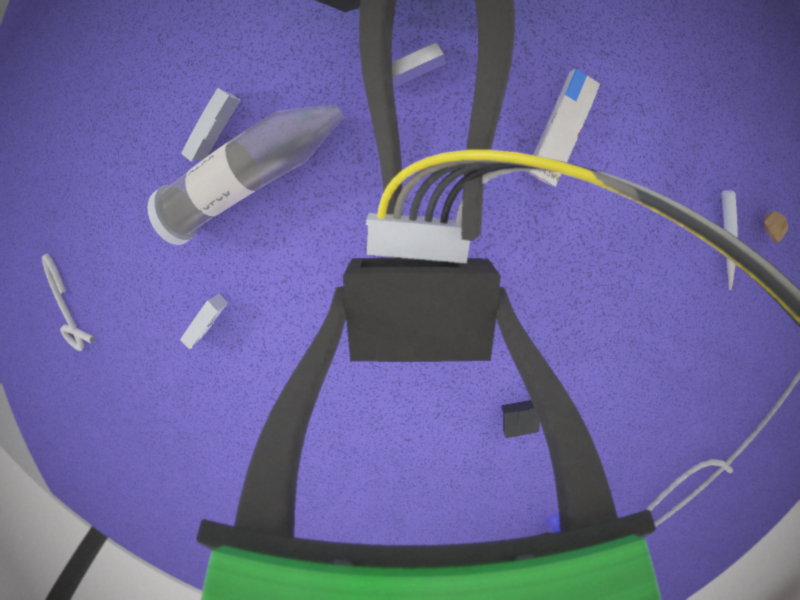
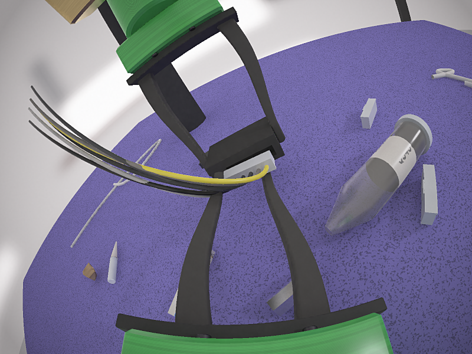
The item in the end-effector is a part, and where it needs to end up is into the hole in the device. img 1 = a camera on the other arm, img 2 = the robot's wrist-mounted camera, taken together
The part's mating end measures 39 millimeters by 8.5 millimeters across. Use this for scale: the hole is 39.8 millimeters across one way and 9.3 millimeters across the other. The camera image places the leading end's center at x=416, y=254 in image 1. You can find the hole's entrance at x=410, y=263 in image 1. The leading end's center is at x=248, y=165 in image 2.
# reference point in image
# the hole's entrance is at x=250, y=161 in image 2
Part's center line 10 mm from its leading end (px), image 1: x=419, y=231
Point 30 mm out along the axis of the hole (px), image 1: x=410, y=188
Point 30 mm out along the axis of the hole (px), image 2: x=254, y=185
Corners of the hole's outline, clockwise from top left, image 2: x=225, y=168, x=271, y=144, x=276, y=154, x=231, y=176
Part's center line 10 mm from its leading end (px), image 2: x=247, y=171
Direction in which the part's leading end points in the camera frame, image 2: [0.10, -0.53, 0.84]
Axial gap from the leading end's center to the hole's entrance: 3.5 mm
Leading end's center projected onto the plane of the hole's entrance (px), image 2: x=248, y=162
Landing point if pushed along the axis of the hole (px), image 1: x=416, y=263
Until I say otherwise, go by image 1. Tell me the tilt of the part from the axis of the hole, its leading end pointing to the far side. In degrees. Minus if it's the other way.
7
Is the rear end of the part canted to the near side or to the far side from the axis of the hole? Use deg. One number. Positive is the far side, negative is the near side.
-7
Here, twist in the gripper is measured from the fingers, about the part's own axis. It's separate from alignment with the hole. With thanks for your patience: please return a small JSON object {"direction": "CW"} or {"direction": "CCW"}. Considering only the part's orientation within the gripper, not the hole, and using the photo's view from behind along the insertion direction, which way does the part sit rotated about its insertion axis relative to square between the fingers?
{"direction": "CCW"}
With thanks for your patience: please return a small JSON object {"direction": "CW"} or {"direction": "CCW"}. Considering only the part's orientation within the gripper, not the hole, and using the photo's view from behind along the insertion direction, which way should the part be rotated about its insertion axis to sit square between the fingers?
{"direction": "CW"}
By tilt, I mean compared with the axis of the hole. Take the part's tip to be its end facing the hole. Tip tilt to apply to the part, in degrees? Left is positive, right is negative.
-5°
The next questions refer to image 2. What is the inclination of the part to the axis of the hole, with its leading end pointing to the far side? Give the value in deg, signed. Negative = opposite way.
4
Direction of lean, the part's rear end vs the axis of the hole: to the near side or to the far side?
Near side
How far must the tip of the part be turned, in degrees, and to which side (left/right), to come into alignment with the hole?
7 degrees, left
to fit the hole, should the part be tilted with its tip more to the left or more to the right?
left
